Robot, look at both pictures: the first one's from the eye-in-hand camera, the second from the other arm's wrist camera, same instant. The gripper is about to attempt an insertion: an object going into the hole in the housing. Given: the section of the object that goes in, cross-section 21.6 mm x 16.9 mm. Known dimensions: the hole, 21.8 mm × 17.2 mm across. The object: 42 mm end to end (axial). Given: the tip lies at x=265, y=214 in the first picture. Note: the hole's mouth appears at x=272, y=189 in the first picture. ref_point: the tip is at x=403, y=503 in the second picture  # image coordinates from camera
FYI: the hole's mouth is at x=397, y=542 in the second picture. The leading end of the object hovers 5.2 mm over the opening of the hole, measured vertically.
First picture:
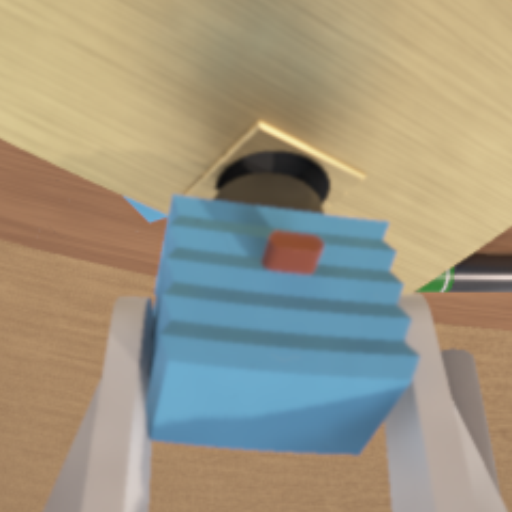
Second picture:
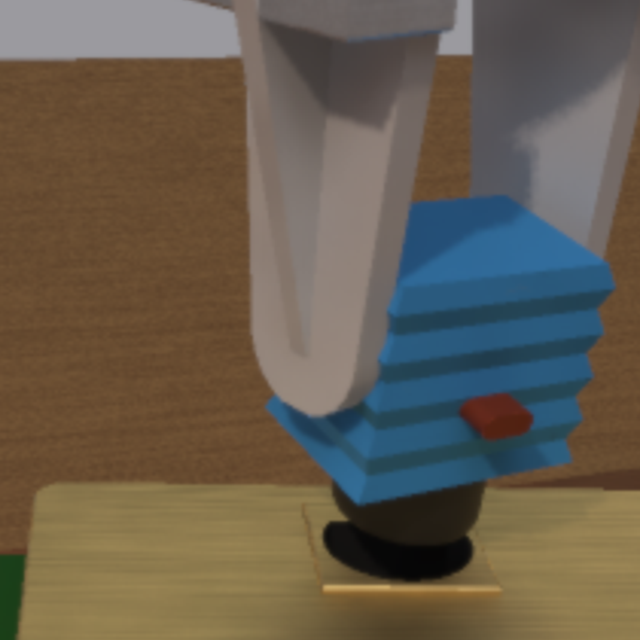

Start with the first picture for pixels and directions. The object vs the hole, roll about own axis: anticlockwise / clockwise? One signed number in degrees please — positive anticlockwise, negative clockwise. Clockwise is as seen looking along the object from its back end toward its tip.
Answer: 25
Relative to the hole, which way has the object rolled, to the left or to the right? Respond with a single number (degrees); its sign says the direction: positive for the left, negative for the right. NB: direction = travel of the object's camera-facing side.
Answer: 25
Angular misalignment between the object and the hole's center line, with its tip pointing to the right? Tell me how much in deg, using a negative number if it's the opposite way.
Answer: -1
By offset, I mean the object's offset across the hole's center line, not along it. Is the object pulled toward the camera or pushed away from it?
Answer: pushed
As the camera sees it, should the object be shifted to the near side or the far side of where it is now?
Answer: the near side
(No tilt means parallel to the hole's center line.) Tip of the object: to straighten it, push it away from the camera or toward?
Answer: Toward
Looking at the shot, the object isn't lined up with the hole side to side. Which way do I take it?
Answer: Right
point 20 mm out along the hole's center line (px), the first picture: x=276, y=278
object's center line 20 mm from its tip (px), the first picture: x=269, y=299
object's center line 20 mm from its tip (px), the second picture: x=429, y=381
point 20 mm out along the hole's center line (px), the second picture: x=410, y=413
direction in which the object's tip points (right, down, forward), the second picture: [-0.16, 0.93, 0.35]
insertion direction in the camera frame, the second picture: [-0.07, 0.97, 0.25]
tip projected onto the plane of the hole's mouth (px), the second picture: x=400, y=536
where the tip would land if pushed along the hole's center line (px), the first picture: x=264, y=193
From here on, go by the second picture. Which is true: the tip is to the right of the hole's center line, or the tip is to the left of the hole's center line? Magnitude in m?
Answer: 0.0003 m right
